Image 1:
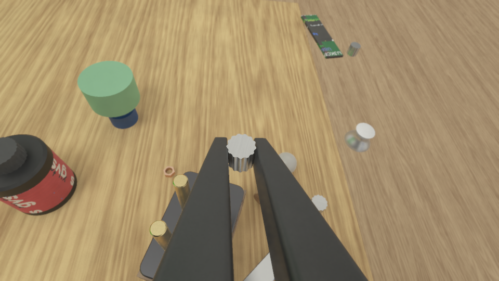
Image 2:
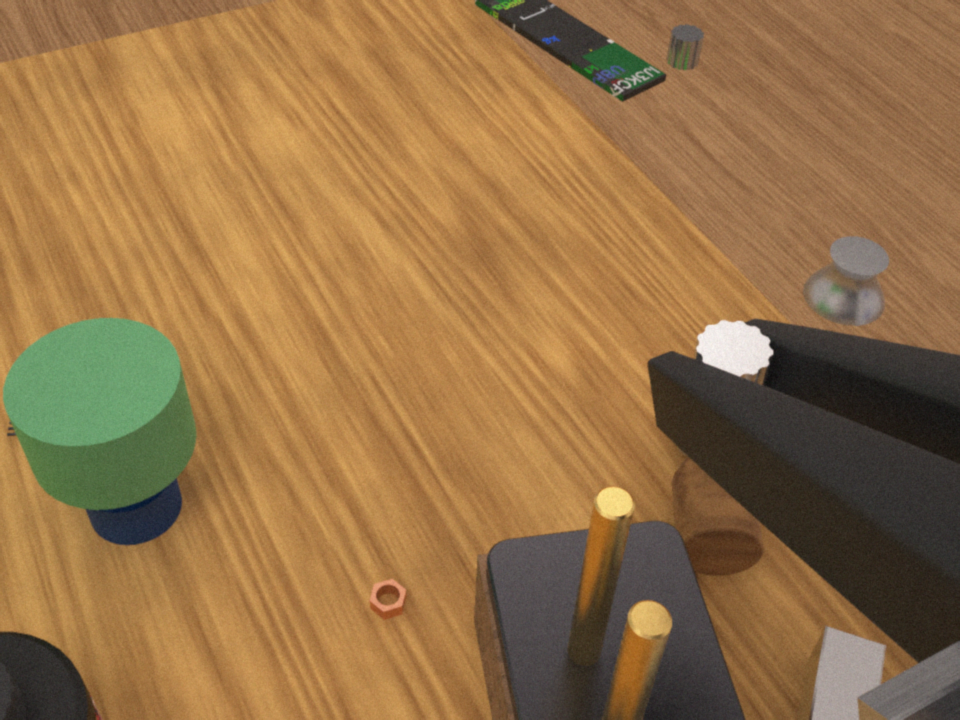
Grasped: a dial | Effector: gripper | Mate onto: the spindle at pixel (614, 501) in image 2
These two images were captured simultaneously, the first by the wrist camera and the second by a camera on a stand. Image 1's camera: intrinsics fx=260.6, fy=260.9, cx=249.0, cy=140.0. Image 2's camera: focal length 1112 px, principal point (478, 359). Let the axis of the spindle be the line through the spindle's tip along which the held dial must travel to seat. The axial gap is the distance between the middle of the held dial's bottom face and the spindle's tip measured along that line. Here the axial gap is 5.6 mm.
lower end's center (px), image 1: (240, 160)
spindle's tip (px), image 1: (180, 180)
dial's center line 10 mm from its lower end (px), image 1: (241, 151)
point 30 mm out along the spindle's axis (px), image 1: (172, 152)
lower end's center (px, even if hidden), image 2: (723, 394)
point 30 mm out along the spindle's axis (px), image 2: (634, 406)
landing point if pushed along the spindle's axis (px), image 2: (719, 411)
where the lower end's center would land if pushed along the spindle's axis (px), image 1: (240, 164)
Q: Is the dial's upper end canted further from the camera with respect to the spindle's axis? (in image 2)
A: no
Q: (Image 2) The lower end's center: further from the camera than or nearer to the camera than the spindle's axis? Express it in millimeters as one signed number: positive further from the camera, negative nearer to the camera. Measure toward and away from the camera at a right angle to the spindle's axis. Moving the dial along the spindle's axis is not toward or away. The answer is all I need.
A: 30.8
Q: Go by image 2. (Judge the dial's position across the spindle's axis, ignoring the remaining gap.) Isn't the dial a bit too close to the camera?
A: No
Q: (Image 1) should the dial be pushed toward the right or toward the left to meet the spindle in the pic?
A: toward the left
